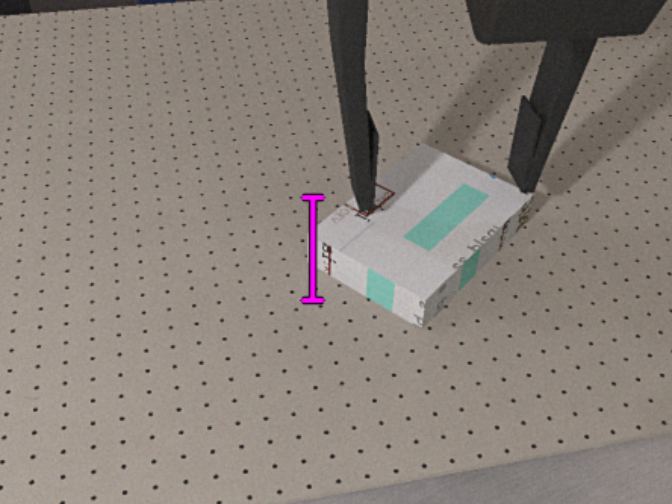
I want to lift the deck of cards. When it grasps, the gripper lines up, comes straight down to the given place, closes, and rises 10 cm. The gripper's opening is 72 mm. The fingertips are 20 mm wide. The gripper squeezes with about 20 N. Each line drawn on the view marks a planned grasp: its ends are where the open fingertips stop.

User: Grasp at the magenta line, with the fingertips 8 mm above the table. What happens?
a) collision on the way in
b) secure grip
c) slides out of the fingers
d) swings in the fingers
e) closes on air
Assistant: c
